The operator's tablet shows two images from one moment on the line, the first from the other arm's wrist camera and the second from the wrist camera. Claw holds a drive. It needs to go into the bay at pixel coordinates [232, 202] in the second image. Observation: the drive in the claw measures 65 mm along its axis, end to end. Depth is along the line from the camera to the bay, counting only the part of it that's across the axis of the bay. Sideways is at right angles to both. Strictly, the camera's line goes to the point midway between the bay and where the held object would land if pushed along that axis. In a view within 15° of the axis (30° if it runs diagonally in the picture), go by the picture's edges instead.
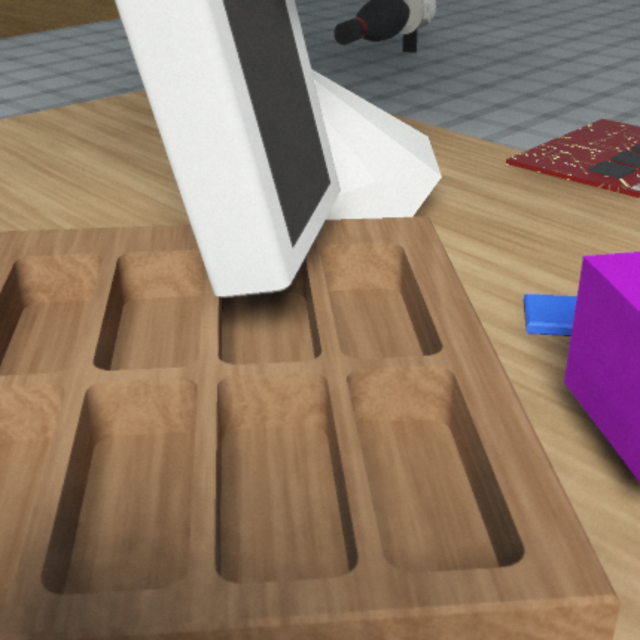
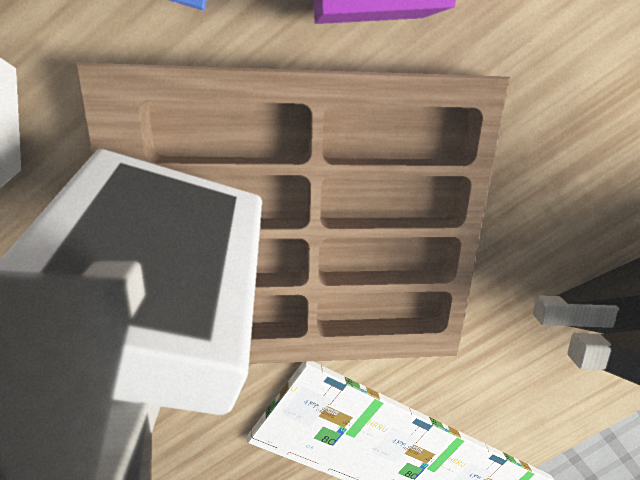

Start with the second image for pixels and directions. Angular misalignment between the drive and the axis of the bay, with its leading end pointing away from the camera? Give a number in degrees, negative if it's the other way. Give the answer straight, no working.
-12
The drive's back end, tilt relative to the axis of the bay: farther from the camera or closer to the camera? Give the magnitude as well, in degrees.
farther, 12 degrees
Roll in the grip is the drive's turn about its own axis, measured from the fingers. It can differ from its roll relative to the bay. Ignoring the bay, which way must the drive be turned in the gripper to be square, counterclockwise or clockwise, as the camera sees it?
It must be turned counterclockwise in the gripper.
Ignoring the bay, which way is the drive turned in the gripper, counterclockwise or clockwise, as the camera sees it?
It's turned clockwise in the gripper.
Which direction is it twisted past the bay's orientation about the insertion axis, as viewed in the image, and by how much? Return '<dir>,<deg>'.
clockwise,19
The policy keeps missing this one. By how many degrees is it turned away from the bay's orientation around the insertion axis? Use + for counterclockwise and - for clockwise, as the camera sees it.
-19°
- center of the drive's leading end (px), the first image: (283, 240)
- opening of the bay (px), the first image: (265, 298)
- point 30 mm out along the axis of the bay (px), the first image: (260, 151)
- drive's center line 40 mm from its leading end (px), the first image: (228, 50)
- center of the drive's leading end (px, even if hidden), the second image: (179, 194)
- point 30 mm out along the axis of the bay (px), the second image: (221, 236)
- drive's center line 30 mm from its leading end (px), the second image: (154, 254)
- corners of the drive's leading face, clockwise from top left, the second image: (98, 148), (260, 197), (247, 233), (93, 191)
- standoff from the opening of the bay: 5.9 mm
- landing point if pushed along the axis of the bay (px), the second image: (182, 189)
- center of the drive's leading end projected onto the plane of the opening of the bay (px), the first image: (284, 266)
